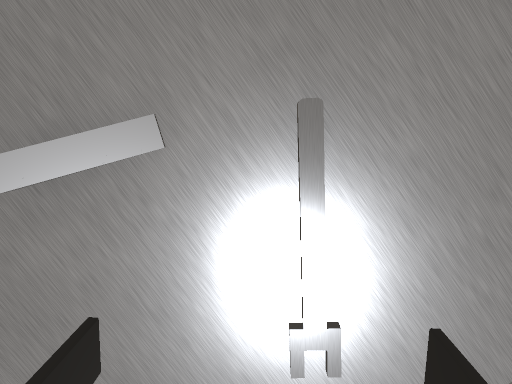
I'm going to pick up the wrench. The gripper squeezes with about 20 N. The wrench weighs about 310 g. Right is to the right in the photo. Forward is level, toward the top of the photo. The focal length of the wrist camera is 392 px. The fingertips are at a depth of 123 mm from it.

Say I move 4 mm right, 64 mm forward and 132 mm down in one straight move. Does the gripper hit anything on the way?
No

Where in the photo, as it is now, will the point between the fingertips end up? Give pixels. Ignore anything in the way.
(272, 136)

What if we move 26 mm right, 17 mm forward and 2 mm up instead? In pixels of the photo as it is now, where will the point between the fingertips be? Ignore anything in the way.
(348, 302)

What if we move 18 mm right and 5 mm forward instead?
(318, 336)

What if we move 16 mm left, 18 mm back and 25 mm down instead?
(219, 355)
